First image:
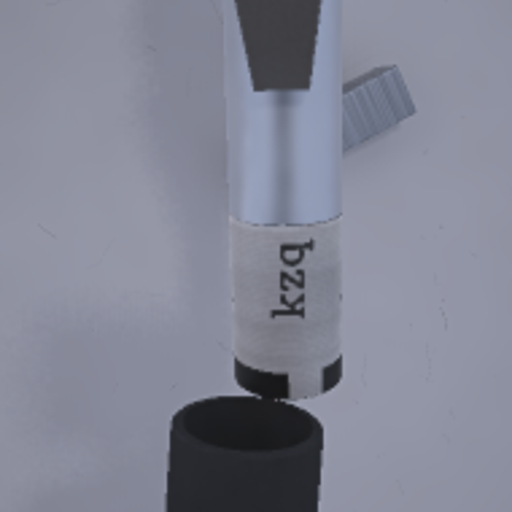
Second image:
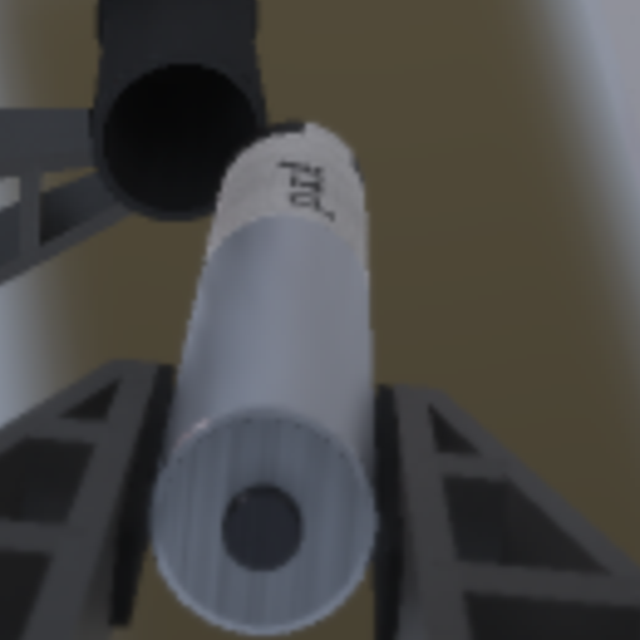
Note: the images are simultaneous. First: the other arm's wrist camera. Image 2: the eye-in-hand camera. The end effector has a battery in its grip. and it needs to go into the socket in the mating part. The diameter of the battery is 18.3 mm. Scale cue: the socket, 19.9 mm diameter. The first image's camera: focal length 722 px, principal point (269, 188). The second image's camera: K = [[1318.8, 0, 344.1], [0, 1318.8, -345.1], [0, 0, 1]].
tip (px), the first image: (288, 375)
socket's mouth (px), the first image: (247, 422)
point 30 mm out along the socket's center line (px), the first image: (261, 225)
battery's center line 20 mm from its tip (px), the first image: (286, 263)
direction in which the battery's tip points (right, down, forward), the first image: [0.02, 0.98, 0.21]
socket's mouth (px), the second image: (180, 138)
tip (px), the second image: (293, 191)
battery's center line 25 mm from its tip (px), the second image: (284, 283)
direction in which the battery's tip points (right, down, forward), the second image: [0.00, 0.00, 1.00]
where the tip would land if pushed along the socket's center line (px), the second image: (291, 180)
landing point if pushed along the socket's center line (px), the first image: (286, 391)
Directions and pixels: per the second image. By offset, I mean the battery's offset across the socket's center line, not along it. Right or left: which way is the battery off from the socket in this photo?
It's off to the right.
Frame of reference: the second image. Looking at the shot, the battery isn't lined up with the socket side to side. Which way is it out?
Right
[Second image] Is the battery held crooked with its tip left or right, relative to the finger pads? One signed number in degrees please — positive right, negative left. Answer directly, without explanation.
0
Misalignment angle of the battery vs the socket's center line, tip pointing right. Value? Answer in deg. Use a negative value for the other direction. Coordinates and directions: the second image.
7
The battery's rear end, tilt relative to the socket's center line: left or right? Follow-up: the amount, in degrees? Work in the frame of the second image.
7° left
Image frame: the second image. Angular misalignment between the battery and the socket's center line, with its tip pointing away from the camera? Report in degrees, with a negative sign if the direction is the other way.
6
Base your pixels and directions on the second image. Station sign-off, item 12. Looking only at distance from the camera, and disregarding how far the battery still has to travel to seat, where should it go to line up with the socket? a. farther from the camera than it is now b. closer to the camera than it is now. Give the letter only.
b
